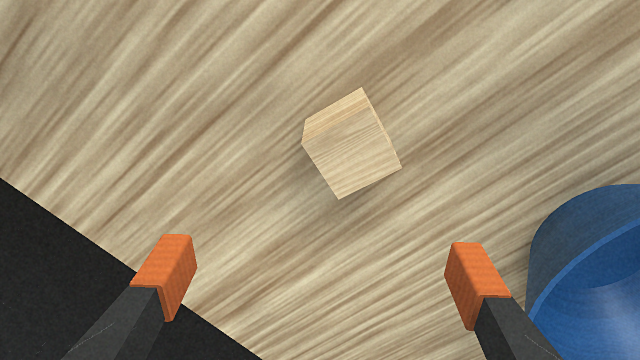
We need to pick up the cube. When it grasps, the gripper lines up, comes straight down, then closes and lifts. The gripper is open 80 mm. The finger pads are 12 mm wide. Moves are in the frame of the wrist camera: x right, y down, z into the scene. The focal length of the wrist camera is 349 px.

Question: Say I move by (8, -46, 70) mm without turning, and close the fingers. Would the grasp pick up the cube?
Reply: Yes
